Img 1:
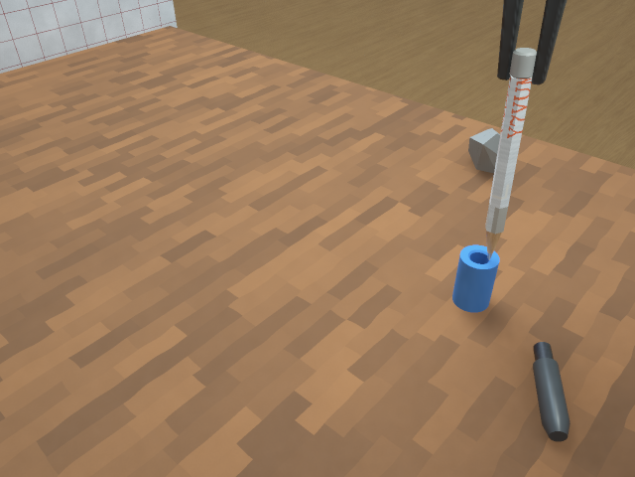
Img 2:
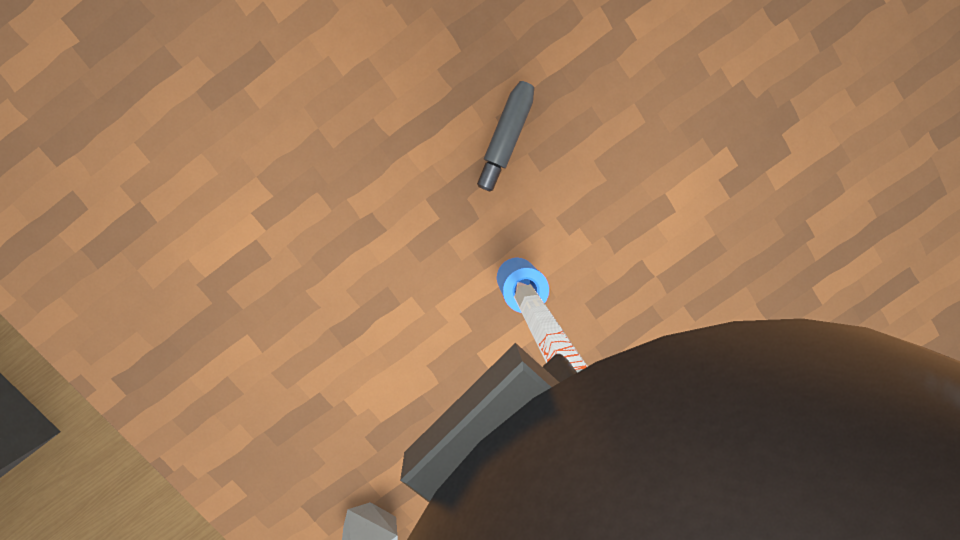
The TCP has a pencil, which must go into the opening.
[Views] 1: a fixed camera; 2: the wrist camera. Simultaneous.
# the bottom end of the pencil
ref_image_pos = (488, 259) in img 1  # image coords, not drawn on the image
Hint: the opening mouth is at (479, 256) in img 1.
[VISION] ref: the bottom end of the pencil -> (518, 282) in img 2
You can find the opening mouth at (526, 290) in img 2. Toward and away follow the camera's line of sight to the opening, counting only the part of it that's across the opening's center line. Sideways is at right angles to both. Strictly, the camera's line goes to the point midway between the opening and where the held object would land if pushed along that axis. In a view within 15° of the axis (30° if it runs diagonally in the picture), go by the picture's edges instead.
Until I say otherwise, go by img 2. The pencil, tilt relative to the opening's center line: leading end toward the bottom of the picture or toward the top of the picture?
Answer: up
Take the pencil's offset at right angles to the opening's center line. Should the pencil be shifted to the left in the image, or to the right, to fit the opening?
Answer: It should be shifted to the right.
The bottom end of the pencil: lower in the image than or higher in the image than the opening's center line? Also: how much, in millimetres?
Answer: 3.8 mm higher
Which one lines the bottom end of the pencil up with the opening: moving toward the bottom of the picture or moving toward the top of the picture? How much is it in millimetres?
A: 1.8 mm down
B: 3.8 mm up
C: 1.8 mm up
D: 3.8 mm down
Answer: D
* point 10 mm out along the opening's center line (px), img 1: (482, 243)
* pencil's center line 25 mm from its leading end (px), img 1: (495, 222)
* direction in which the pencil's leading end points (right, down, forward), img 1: [0.04, 0.83, 0.56]
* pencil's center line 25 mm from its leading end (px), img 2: (527, 297)
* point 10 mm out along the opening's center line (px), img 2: (529, 295)
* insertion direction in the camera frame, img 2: [-0.06, -0.17, 0.98]
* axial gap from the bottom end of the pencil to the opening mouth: 0.2 mm
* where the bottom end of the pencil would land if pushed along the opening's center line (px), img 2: (518, 282)
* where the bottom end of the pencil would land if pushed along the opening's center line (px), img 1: (488, 260)
